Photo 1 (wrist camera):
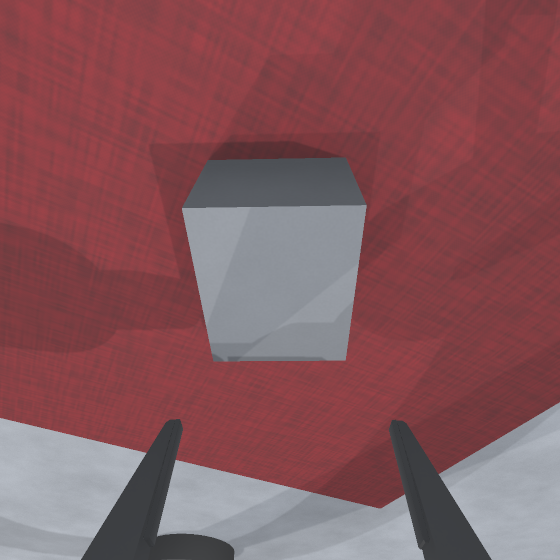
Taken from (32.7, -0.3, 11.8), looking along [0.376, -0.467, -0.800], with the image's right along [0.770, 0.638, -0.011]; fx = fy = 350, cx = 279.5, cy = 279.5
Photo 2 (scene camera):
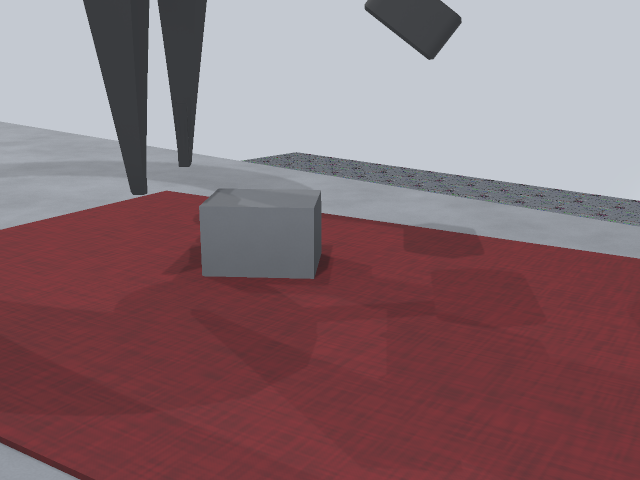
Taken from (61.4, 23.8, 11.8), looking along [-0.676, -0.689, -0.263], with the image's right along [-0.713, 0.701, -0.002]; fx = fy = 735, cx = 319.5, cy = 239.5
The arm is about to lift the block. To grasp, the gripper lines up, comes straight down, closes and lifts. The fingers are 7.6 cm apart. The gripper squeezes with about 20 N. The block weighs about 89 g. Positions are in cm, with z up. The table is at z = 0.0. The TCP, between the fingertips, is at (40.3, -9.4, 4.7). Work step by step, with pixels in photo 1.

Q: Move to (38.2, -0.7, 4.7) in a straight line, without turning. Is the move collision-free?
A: Path of the gripper's tip: (285, 423) to (458, 230)
Height above the table: 4.7 cm to 4.7 cm
Nothing is in the way.
Answer: Yes
